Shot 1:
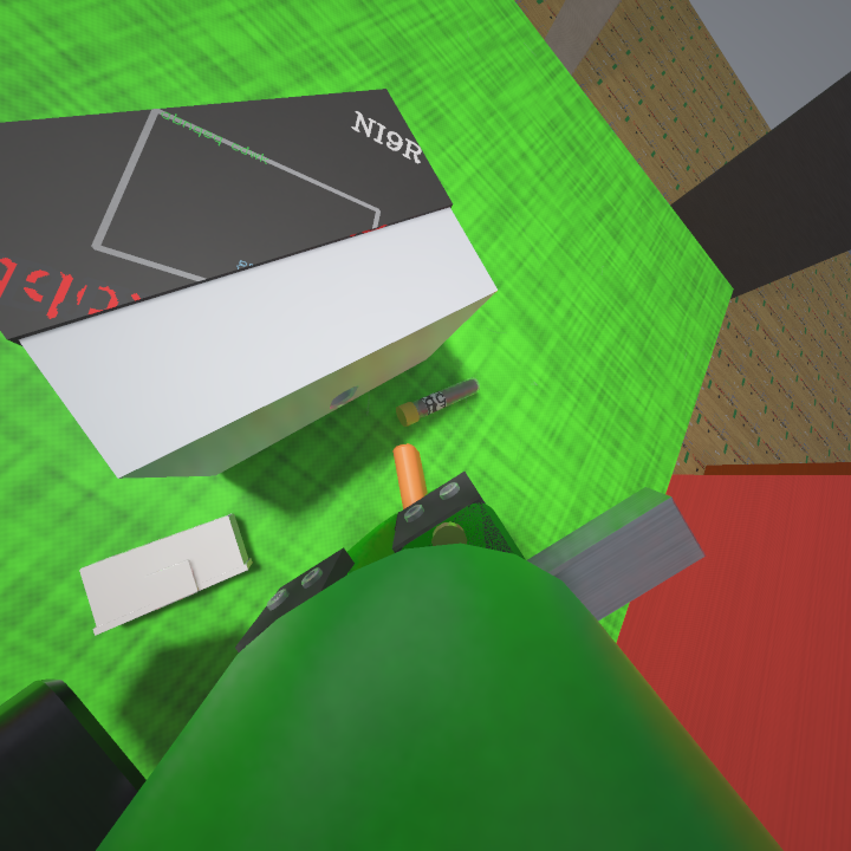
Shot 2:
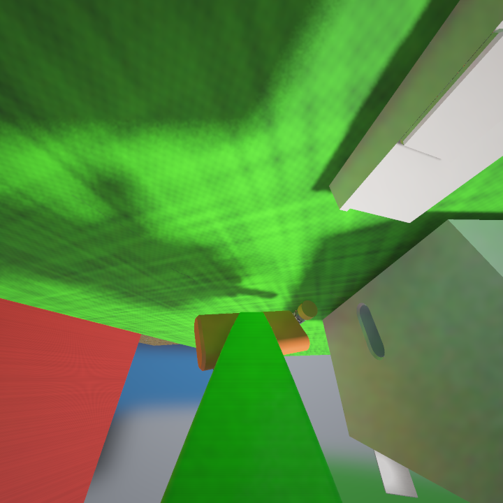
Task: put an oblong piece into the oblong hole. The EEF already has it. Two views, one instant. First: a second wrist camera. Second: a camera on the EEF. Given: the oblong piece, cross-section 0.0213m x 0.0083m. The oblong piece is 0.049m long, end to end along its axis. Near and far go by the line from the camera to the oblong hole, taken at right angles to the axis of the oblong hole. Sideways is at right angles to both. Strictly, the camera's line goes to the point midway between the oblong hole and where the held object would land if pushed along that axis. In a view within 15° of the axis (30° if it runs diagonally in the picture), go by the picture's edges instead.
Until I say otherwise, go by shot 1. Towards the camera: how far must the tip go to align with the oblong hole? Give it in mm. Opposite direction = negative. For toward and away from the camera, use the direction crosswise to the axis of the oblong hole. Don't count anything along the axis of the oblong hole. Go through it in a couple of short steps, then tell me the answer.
Shot 1: tip at (406, 449), oblong hole at (343, 398)
Shot 2: tip at (297, 328), oblong hole at (368, 329)
Let g be the gap along the axis, d the offset away from shot 1's camera, and s the offset to the right in shot 1
s ≈ 10.0 mm
In shot 1 it looks 30.0 mm out along the axis: 0.99 g + 0.15 d - 0.01 s = 30.0
In shot 2 it looks -0.1 mm across the axis (down is positive): -0.89 d + 0.46 s = -0.1
Solving: g = 29.6 mm, d = 5.3 mm
So: 5.3
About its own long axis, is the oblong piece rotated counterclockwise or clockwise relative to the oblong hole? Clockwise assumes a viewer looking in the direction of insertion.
Counterclockwise
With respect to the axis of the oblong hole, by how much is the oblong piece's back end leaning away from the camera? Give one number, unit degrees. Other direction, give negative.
-18
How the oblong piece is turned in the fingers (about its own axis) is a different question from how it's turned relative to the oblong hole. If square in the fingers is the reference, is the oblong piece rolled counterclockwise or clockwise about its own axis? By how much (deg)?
3° clockwise
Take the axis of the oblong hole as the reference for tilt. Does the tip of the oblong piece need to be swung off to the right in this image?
No.
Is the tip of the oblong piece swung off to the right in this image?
Yes.
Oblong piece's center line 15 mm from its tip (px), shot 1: (413, 486)
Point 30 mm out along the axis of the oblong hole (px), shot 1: (386, 465)
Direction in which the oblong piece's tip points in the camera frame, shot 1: [-0.20, -0.94, 0.27]
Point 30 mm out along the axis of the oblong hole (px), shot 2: (302, 329)
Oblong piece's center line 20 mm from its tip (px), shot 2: (263, 332)
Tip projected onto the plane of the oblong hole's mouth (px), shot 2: (354, 329)
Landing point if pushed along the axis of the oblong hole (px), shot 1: (366, 386)
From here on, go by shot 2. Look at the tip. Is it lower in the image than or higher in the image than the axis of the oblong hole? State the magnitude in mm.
0.1 mm higher
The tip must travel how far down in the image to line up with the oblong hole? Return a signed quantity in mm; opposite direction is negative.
0.1
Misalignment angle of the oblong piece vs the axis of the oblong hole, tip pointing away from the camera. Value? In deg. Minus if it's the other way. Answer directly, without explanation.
28
